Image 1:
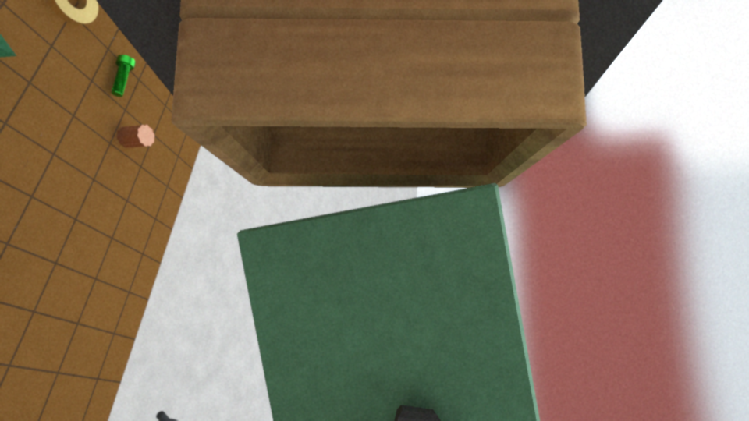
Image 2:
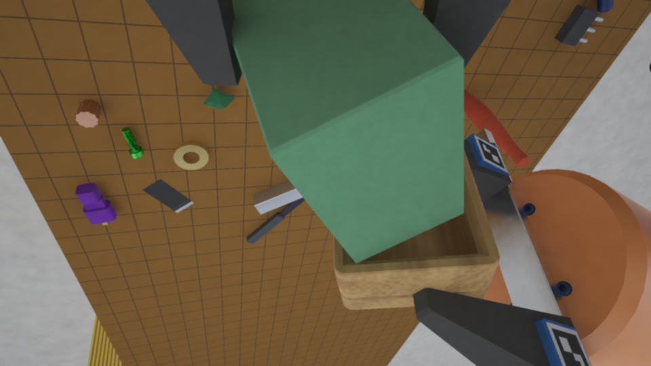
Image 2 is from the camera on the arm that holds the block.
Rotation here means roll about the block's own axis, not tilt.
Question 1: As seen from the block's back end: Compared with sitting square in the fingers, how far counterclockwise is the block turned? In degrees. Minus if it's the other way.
20
